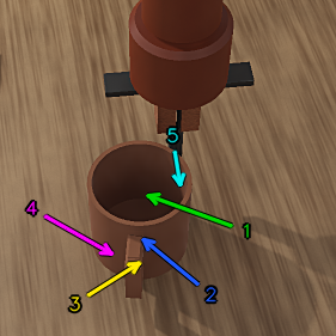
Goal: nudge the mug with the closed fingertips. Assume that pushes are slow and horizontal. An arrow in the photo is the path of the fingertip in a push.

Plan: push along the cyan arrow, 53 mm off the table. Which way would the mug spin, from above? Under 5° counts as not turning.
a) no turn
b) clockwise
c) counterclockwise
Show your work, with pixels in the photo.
The push goes from (174, 152) to (180, 184).
In the photo, it goes mostly down.
The center of mass is at (139, 221). Projected to the push's height, it's at (139, 207).
The push's line passes right of the center of mass.
Pushing down, right of the center of mass, turns it clockwise.
Answer: b
